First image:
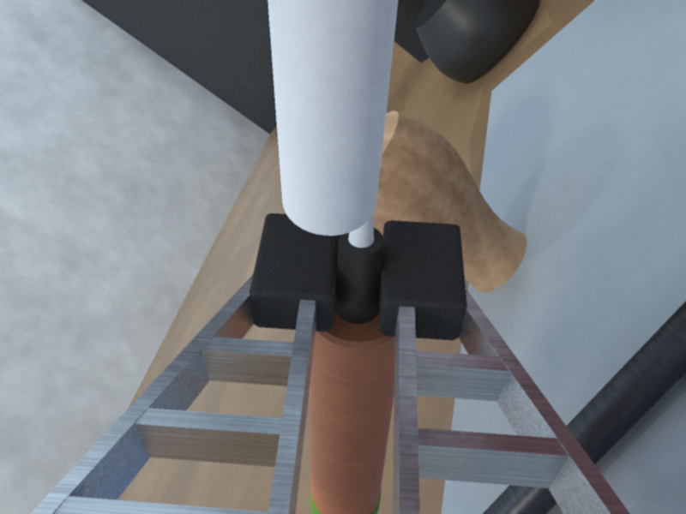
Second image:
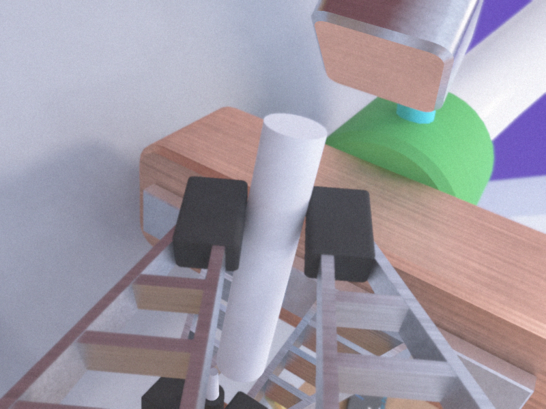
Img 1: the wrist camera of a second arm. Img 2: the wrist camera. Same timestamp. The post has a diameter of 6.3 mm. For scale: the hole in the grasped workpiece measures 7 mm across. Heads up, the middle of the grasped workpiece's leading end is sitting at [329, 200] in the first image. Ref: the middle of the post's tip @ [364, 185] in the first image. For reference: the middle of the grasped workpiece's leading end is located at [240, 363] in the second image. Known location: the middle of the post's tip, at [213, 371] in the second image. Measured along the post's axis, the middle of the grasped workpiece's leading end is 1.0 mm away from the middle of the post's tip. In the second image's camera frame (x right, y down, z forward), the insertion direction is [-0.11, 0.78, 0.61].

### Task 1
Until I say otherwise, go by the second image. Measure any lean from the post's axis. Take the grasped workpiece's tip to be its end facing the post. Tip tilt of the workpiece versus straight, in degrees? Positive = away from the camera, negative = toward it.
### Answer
-9°

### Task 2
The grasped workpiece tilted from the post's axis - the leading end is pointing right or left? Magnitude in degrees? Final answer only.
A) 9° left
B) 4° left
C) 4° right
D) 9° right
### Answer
B

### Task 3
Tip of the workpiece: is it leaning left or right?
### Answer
Left.

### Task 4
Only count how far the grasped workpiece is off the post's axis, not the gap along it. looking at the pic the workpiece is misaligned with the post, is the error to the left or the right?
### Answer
to the right

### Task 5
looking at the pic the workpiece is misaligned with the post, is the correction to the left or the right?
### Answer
to the left

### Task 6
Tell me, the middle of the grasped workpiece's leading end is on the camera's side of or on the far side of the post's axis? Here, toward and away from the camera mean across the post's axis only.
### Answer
far side
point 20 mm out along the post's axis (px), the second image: [218, 310]
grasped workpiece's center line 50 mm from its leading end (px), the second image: [289, 150]
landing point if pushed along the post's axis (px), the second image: [240, 366]
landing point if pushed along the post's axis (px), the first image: [329, 207]

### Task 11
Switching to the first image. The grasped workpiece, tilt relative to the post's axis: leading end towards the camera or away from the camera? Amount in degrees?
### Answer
away, 10°

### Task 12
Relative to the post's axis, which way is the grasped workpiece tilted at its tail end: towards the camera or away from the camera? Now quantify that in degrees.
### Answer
towards, 10°
